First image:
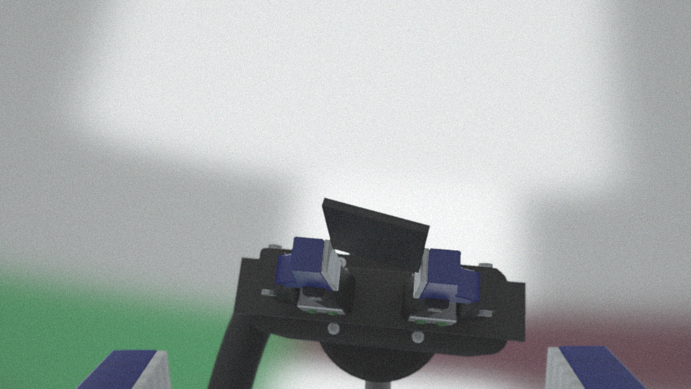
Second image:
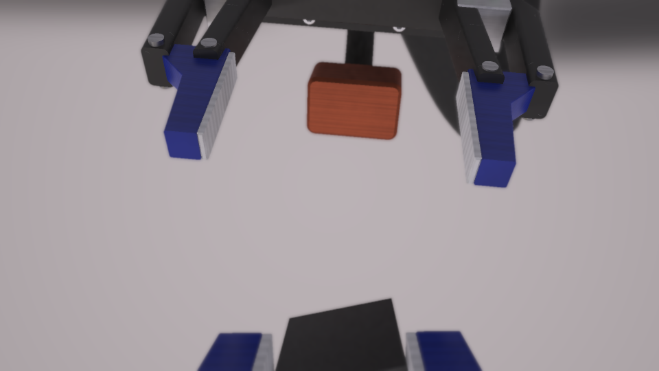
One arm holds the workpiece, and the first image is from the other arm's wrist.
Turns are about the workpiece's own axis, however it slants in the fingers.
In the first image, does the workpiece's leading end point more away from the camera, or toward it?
toward
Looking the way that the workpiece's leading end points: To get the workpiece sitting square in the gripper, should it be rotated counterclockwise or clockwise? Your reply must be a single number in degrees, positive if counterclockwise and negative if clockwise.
-11
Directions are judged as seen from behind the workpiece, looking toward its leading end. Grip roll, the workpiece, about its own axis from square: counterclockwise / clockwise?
counterclockwise
